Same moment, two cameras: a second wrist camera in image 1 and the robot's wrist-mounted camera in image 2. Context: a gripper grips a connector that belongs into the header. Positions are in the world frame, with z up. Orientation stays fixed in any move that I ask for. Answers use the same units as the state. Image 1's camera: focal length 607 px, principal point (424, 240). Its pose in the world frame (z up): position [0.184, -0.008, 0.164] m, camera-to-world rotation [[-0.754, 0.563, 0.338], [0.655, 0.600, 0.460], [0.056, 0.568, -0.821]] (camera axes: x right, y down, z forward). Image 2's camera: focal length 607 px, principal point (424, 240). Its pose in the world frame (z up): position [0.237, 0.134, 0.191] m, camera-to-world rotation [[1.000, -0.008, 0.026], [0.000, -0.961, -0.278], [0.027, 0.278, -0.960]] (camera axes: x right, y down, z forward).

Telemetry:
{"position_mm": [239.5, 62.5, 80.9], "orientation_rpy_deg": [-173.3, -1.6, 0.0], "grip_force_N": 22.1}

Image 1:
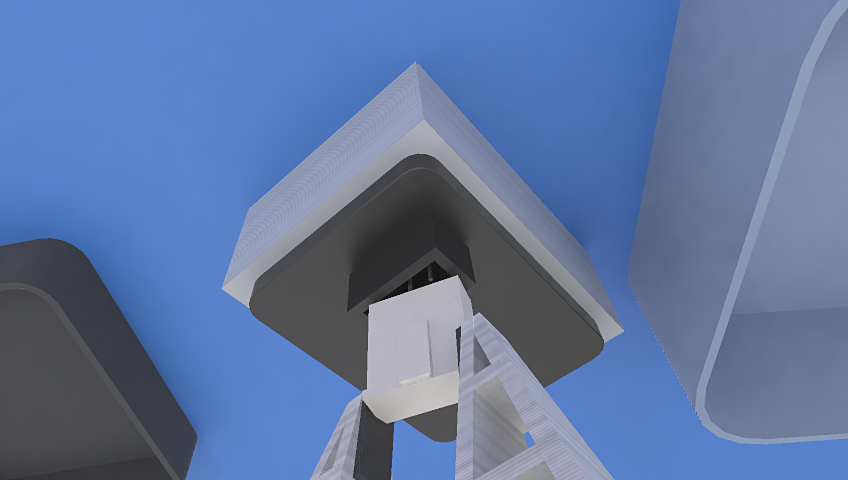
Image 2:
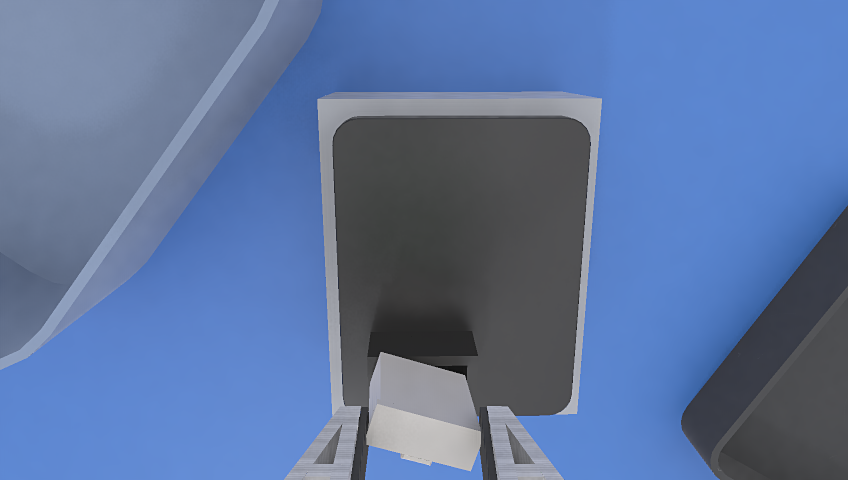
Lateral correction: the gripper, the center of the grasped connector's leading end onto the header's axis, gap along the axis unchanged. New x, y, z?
[240.8, 60.9, 80.9]
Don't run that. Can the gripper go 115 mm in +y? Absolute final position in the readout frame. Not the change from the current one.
[239.5, 177.5, 80.9]
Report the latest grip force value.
22.1 N
